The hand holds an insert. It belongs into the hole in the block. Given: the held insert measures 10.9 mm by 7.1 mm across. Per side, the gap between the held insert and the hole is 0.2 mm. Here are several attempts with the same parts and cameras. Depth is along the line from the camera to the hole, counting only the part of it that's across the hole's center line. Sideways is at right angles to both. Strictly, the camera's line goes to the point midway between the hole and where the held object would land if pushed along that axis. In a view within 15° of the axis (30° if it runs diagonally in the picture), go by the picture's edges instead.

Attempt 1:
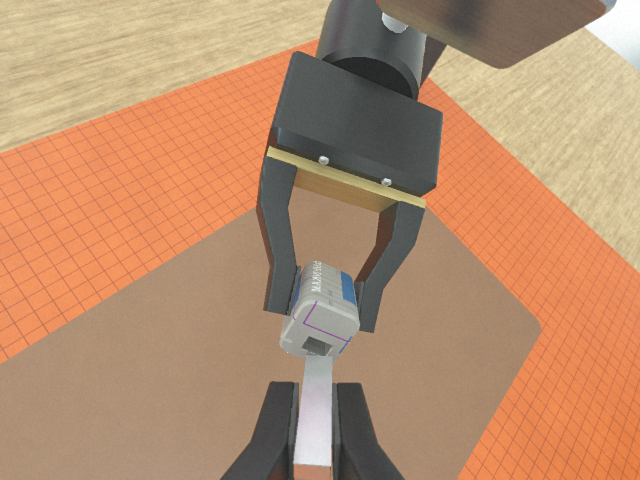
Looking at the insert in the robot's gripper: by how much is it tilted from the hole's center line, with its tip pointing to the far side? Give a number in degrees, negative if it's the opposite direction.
1
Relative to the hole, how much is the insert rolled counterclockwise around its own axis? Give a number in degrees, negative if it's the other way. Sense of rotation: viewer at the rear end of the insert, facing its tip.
26
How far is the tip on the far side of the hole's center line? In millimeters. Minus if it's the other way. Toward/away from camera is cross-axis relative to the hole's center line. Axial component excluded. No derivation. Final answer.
4.0
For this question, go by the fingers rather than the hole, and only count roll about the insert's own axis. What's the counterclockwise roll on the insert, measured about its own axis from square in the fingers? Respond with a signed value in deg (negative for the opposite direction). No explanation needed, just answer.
0
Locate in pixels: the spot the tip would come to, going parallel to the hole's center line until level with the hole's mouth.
[319, 354]
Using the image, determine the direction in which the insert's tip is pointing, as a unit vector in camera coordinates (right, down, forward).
[0.05, -0.41, 0.91]
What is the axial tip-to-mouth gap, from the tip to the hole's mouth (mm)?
3.8 mm

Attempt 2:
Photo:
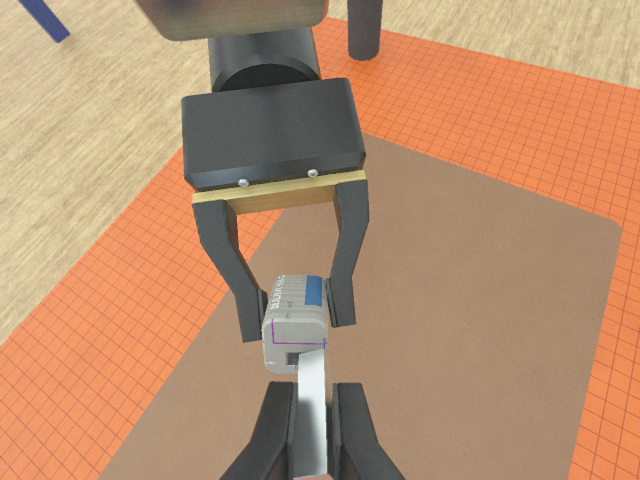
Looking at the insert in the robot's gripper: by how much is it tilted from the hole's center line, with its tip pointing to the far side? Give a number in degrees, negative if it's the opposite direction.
-10
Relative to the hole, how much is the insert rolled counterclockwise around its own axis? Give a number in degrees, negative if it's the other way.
23
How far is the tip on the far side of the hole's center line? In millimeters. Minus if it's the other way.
-4.5
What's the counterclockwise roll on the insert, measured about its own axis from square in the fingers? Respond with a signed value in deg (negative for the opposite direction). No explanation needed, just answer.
23
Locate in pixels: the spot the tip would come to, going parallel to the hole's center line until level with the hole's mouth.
[314, 352]
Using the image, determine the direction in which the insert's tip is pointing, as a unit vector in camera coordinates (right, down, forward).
[-0.02, -0.59, 0.81]
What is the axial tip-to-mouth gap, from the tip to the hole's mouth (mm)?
1.5 mm

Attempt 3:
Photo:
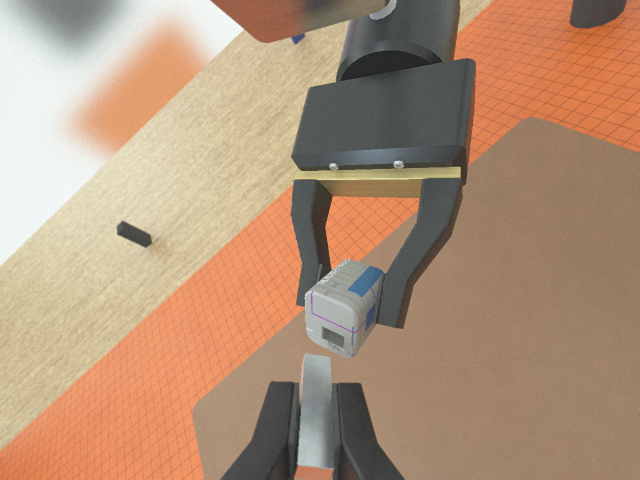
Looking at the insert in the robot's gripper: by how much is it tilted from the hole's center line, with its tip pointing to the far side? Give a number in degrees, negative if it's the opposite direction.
19
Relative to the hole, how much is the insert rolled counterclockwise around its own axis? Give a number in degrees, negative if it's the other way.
-12
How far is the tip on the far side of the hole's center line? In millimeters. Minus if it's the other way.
1.5
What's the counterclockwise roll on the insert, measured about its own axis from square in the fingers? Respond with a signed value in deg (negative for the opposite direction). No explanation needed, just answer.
-10
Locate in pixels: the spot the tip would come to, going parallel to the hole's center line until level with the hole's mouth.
[332, 340]
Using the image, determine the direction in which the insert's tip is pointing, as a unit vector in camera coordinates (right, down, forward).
[0.00, -0.43, 0.90]
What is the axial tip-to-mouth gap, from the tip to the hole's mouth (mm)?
13.1 mm

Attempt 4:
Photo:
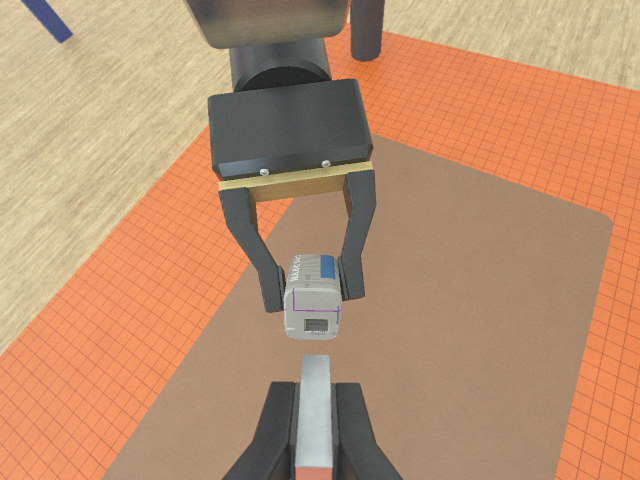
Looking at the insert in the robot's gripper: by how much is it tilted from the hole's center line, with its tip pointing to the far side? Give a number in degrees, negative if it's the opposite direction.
0
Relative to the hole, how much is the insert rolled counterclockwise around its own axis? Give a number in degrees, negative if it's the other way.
0
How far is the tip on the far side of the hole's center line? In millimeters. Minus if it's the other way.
0.0
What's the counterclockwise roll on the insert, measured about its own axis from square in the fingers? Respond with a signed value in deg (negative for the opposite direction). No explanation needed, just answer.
0
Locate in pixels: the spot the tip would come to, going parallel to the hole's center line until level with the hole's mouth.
[316, 325]
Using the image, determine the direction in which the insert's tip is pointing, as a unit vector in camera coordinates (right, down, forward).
[0.00, -0.43, 0.90]
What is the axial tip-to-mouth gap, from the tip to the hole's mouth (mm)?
21.2 mm

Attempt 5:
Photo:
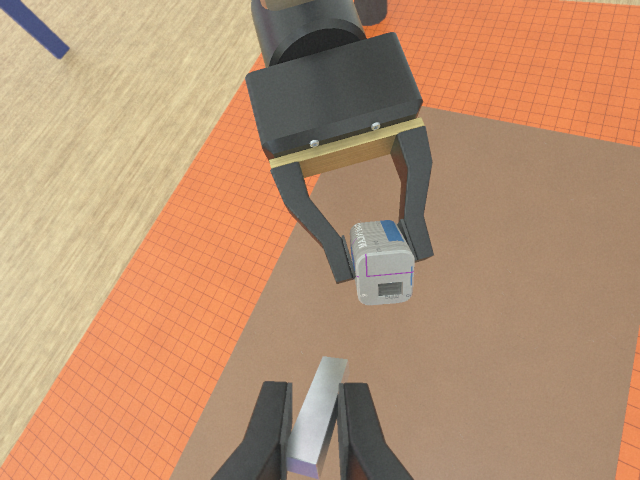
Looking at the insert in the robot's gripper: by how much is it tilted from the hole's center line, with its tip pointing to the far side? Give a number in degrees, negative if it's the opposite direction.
10
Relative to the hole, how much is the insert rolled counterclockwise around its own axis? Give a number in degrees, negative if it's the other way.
3
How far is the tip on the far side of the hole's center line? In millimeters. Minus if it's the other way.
9.4
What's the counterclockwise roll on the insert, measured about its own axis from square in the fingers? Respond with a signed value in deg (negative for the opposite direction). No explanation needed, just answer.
10
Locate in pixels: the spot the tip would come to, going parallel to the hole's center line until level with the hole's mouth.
[333, 313]
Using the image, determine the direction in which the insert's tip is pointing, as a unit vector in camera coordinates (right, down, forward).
[0.31, -0.37, 0.88]
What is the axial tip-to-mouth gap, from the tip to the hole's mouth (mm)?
30.3 mm

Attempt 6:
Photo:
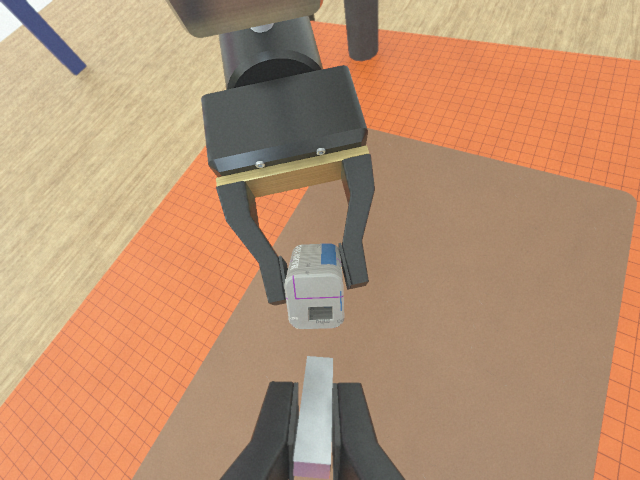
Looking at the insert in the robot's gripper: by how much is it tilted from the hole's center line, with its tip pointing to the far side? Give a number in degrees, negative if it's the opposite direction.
3
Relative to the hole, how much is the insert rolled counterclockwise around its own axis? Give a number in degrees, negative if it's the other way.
-6
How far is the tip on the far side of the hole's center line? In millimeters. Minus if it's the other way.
9.2
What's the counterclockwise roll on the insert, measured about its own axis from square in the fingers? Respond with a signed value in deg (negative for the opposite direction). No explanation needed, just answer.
-1
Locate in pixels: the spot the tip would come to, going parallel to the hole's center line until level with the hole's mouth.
[320, 329]
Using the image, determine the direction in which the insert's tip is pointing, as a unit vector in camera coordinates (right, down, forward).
[0.06, -0.36, 0.93]
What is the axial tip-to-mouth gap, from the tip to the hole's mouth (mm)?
21.1 mm

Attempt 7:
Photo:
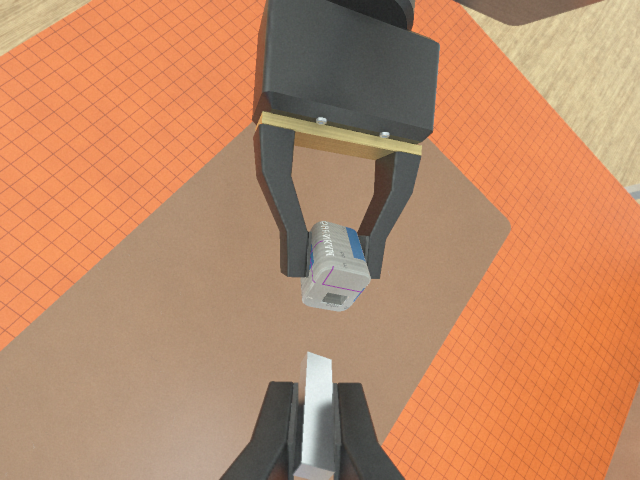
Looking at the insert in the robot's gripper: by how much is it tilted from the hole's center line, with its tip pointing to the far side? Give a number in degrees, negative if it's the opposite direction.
17
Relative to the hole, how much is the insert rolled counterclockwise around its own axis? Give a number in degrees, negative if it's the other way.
-2
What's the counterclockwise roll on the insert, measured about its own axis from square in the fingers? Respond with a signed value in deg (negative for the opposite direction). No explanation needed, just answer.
-24
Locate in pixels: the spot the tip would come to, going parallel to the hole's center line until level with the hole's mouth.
[310, 302]
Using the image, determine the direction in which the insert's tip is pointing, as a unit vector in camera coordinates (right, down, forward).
[0.00, -0.43, 0.90]
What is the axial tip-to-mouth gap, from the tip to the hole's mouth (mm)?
29.7 mm

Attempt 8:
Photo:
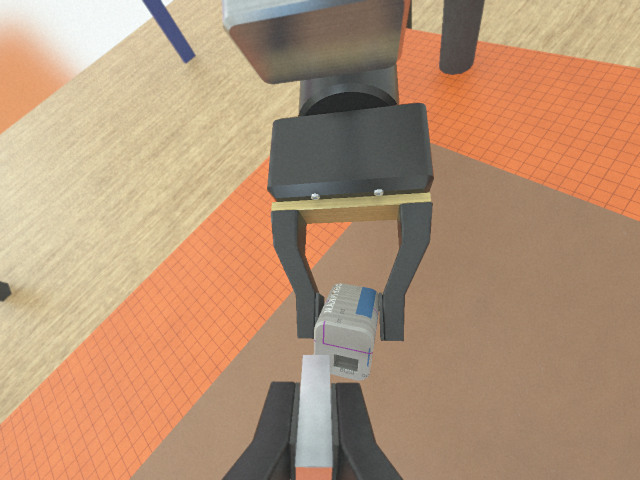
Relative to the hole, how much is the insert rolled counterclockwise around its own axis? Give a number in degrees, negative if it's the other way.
0
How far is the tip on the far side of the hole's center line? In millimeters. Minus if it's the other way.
-8.0
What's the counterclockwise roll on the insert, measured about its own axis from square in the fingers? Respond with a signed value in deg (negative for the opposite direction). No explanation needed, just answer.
0
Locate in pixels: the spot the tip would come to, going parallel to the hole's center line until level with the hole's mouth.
[323, 341]
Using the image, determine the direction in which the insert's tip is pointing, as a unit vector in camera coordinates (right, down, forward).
[0.00, -0.43, 0.90]
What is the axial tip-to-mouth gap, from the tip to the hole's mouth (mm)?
11.5 mm
